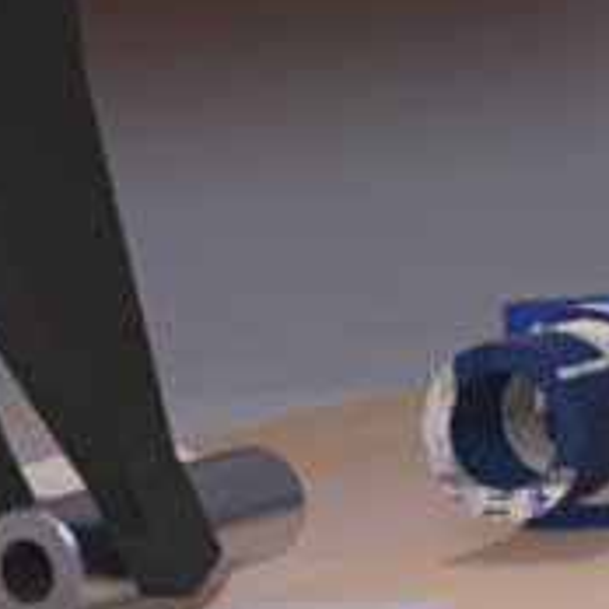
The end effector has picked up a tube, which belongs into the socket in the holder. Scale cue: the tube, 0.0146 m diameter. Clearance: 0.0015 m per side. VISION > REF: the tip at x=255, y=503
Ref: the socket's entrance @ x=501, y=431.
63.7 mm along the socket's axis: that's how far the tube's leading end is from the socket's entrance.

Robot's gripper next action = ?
It's lined up and straight, so guide it straight in.
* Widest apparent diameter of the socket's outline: 124 px
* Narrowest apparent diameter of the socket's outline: 106 px
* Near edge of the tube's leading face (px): x=302, y=489
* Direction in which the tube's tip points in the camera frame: [0.45, -0.09, 0.89]
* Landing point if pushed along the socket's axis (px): x=502, y=431
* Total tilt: 0°
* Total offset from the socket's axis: 0.0 mm
